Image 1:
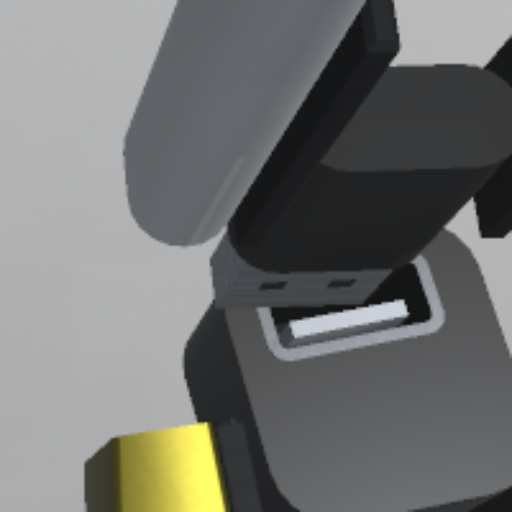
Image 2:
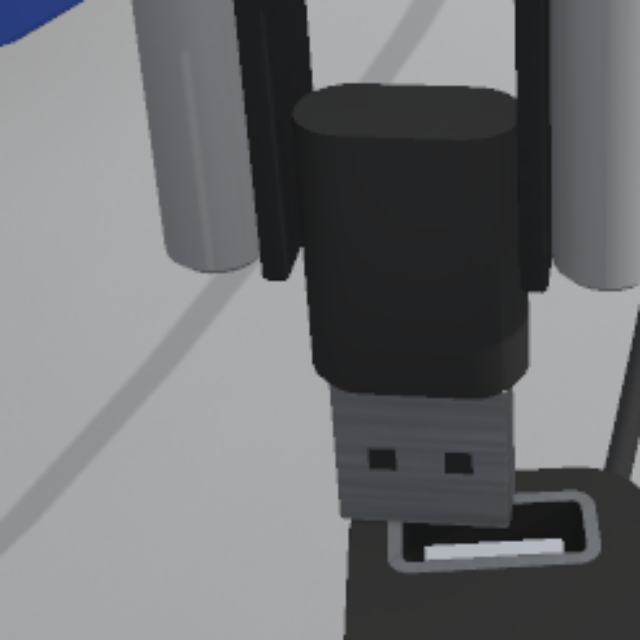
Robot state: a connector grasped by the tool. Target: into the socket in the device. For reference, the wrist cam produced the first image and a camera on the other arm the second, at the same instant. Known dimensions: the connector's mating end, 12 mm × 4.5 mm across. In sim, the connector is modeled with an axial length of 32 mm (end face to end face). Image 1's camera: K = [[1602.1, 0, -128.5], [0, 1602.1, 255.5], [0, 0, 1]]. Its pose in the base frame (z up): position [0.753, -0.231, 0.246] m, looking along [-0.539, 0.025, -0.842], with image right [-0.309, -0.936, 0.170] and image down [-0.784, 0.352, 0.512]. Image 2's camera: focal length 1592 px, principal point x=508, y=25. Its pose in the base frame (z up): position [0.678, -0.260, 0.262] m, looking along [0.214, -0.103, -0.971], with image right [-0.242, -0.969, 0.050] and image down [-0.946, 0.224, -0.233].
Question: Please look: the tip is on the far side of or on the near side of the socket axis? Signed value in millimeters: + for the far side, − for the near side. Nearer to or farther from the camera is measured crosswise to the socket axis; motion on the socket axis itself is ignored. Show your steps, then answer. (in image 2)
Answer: Image 2: tip at x=428, y=503, socket at x=493, y=531
Image 1: tip at x=285, y=281, socket at x=348, y=305
Let g be the gap along the axis, d the offset away from image 2's camera, and s the offset to the right in image 2
s ≈ -4.4 mm
In image 2 it looks 2.0 mm out along the axis: 0.74 g + 0.67 d + 0.02 s = 2.0
In image 1 it looks -5.0 mm across the axis (right is positive): -0.82 d + 0.58 s = -5.0
Solving: g = 0.1 mm, d = 3.0 mm
So: 3.0

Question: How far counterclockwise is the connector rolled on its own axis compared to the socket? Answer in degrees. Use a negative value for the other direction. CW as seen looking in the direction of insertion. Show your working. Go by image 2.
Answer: Across its tip, its midline runs from x=345, y=498 to x=512, y=508
Matched to the socket, that would run from x=344, y=508 to x=513, y=498
So it's rolled about 9° clockwise
So: -9

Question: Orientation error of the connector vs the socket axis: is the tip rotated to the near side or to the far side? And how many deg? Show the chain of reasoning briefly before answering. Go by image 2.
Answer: If it were straight, the connector would be seen about 49° from end-on
It's seen about 49° from end-on
Its back end leans 49 - 49 = 0°
So: 0°

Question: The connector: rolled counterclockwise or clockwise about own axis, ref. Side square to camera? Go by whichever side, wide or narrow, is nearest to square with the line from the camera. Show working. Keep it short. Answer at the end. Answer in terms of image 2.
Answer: Across its tip, its midline runs from x=345, y=498 to x=512, y=508
Square to the camera, that would run from x=344, y=509 to x=512, y=497
So it's rolled about 11° clockwise
So: Clockwise

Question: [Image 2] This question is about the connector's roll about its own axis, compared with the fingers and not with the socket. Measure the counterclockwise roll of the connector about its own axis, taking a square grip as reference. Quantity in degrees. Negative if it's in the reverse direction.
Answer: 0

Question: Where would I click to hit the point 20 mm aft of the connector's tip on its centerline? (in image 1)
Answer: x=355, y=187

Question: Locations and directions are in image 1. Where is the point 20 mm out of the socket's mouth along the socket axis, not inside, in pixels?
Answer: x=429, y=215

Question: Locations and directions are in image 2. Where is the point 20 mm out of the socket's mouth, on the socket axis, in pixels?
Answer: x=485, y=290

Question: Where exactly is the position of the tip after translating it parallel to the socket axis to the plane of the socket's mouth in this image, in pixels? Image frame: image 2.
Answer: x=428, y=505

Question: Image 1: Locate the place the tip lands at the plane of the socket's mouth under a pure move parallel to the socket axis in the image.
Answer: x=285, y=281

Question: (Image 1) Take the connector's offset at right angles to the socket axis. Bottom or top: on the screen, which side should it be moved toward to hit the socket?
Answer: bottom

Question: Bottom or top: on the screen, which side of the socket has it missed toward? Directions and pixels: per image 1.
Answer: top
